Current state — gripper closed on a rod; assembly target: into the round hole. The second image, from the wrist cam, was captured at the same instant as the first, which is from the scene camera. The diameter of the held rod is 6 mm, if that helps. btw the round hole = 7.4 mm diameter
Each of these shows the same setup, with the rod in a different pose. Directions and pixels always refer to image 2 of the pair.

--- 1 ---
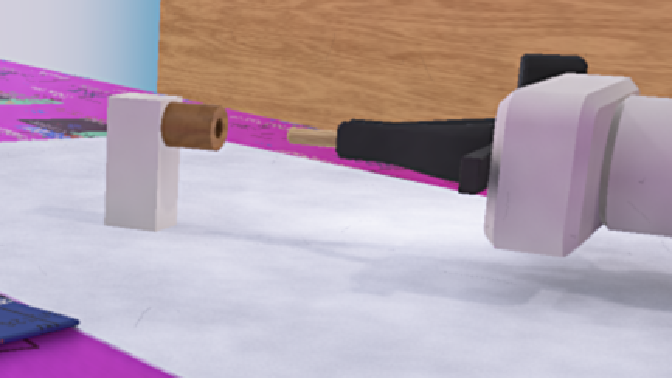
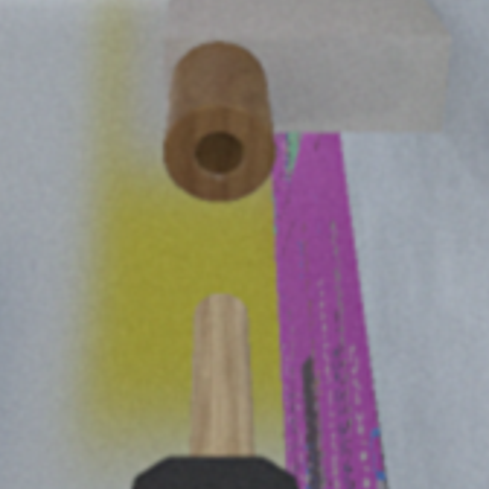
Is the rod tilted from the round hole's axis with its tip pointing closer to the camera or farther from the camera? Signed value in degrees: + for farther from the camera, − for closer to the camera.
0

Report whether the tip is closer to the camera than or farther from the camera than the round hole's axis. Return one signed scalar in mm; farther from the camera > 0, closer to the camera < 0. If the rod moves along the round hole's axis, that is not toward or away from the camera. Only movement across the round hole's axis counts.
0.0
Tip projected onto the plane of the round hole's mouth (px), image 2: (219, 155)

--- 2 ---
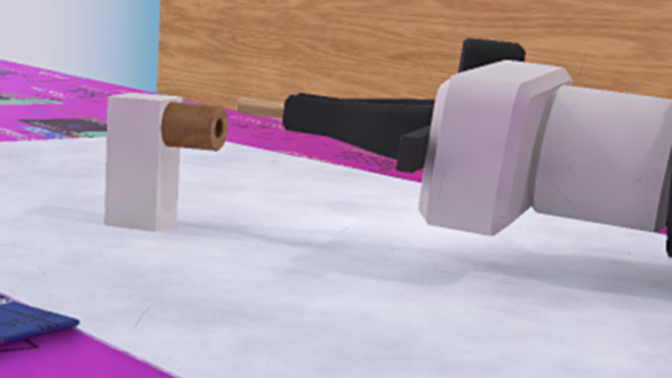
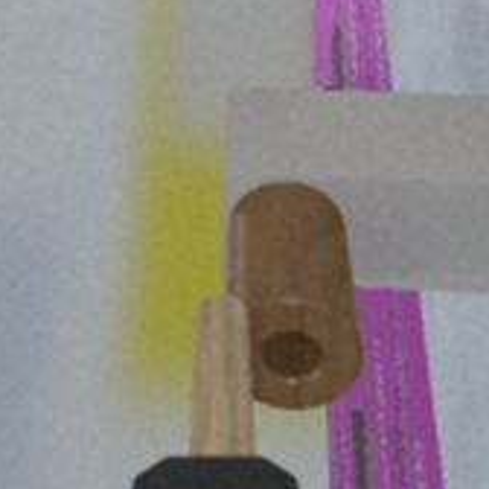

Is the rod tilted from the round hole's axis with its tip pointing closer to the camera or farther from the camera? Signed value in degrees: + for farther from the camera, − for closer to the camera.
+2

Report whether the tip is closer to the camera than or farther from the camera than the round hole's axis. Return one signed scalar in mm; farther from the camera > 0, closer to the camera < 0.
-10.2
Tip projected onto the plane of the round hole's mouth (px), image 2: (222, 287)

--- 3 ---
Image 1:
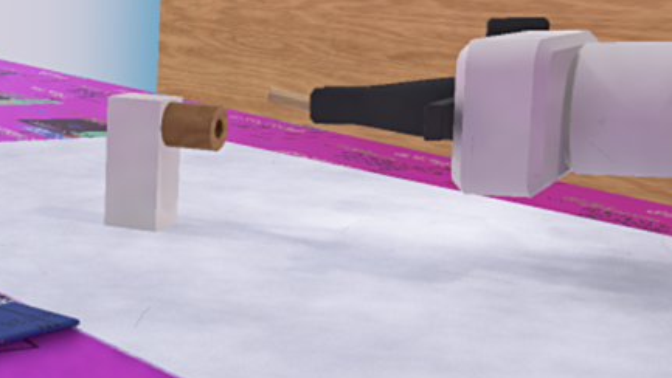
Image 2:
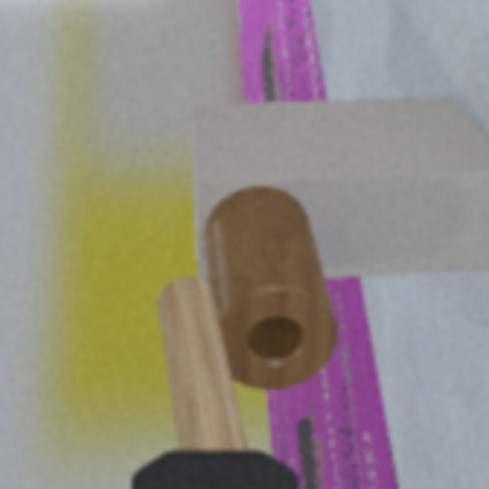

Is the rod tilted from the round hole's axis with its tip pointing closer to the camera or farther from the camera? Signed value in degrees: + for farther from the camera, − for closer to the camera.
-6

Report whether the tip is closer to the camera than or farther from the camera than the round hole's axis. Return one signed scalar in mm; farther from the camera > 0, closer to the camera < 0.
-21.1
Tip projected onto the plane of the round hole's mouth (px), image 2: (181, 219)

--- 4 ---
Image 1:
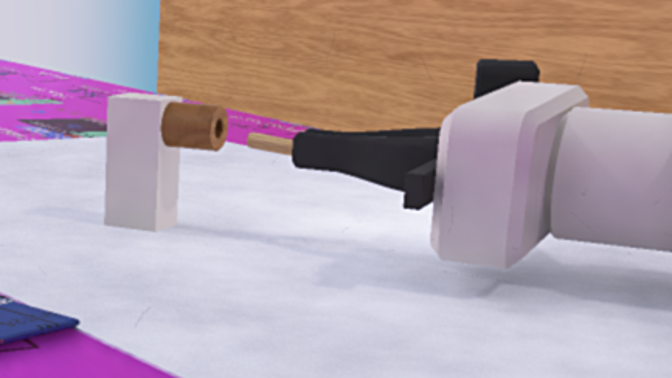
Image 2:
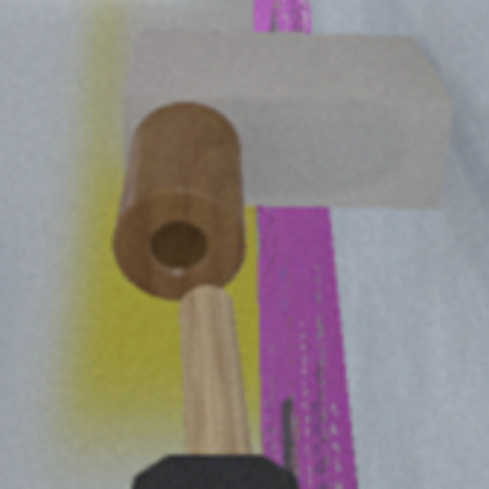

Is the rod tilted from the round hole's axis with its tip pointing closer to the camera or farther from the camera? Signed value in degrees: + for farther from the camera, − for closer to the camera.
-2

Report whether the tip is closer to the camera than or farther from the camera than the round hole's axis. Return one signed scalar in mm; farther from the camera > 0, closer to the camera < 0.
-3.0
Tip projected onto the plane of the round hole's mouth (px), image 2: (206, 229)
